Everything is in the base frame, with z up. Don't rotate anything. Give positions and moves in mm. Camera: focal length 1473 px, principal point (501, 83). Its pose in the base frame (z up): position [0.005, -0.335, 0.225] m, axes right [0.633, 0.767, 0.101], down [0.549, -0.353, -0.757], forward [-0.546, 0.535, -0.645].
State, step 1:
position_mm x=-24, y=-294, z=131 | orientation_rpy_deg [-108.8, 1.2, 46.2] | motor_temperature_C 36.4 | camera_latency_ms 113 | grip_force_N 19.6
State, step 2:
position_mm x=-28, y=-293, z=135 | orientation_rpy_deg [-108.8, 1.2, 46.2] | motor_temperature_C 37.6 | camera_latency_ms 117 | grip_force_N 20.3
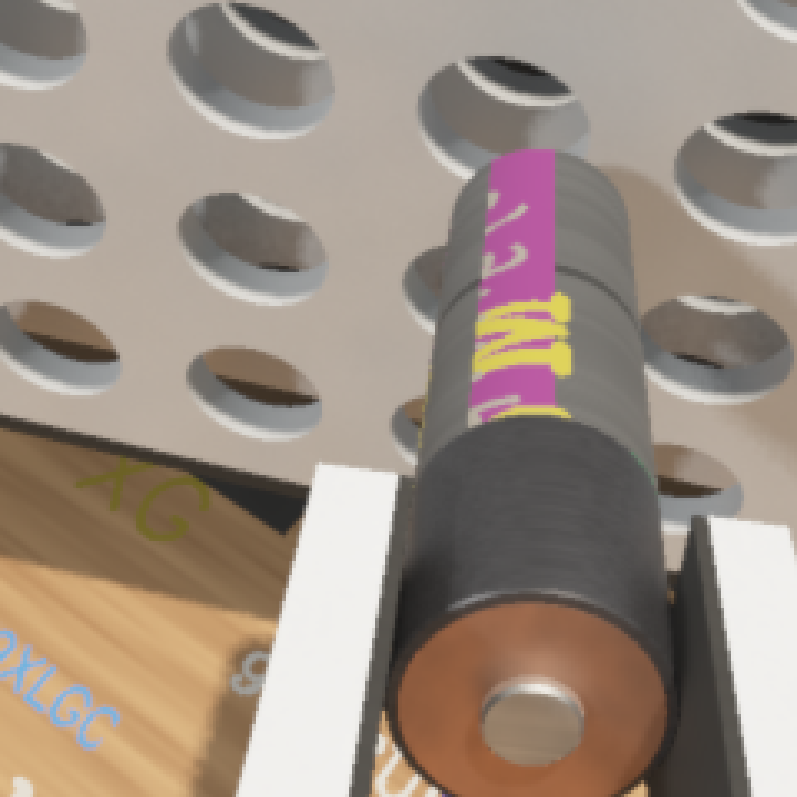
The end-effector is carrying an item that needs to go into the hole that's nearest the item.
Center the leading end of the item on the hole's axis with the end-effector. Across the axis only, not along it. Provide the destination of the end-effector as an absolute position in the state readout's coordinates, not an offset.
x=-33, y=-297, z=138

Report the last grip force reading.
20.3 N

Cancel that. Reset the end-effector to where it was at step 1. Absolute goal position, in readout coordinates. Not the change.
x=-24, y=-294, z=131
